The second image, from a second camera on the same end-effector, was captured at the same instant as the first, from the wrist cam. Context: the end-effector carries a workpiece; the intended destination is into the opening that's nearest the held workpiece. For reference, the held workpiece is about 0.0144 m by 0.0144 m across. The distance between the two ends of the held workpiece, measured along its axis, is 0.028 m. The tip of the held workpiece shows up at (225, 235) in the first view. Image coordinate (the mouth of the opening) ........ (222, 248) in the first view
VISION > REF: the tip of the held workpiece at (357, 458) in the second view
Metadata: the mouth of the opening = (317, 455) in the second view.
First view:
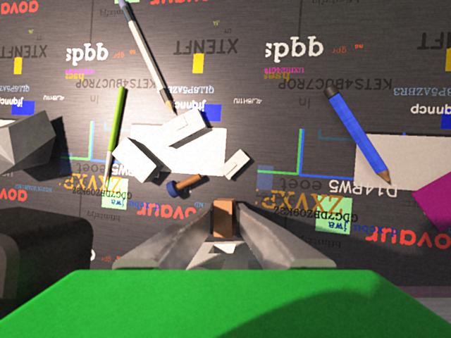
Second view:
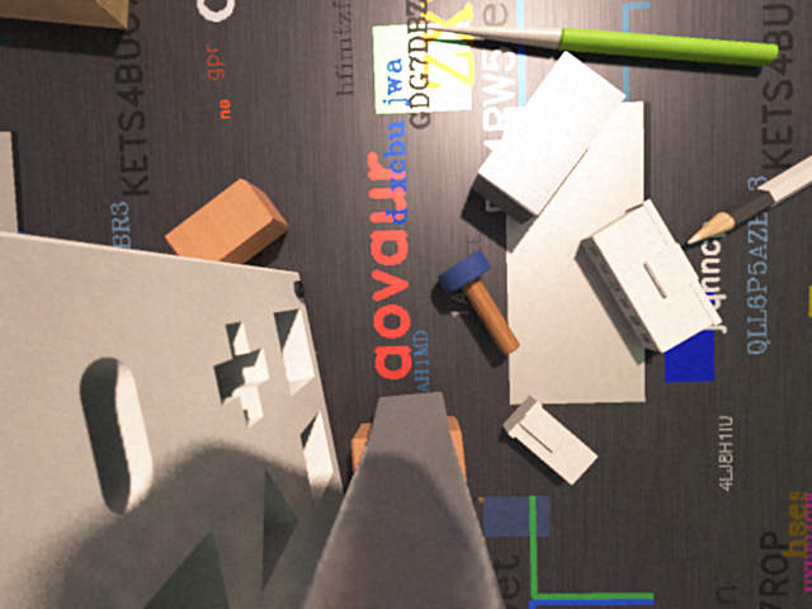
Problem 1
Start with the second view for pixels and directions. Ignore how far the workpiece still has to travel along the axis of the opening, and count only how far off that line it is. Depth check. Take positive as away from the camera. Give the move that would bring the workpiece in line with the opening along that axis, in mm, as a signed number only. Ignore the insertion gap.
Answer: -1.8

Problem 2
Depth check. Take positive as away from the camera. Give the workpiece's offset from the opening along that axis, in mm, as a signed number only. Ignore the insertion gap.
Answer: +1.8

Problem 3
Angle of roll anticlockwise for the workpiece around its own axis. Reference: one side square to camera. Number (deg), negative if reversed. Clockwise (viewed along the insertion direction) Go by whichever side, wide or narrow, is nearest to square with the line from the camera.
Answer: 19

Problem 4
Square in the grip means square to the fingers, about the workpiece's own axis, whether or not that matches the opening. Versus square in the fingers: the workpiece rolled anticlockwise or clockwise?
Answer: clockwise

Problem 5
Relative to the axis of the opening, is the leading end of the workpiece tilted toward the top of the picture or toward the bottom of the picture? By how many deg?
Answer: 5° up

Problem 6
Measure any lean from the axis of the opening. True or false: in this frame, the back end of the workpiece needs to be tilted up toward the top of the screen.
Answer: True

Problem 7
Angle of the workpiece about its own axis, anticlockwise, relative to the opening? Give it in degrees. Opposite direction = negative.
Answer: -5
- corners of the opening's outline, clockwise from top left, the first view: (213, 244), (235, 243), (232, 252), (207, 253)
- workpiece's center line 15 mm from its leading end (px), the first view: (225, 216)
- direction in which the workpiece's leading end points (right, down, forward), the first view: [0.00, 1.00, 0.00]
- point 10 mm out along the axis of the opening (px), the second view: (353, 448)
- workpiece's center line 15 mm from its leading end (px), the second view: (412, 453)
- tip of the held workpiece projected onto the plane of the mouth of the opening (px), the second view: (320, 464)
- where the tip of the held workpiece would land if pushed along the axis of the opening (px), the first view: (226, 248)

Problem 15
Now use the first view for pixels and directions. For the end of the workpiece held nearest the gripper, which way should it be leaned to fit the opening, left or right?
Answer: left

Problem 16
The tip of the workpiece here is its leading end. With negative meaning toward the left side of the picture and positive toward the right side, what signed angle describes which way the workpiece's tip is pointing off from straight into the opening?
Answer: -5°
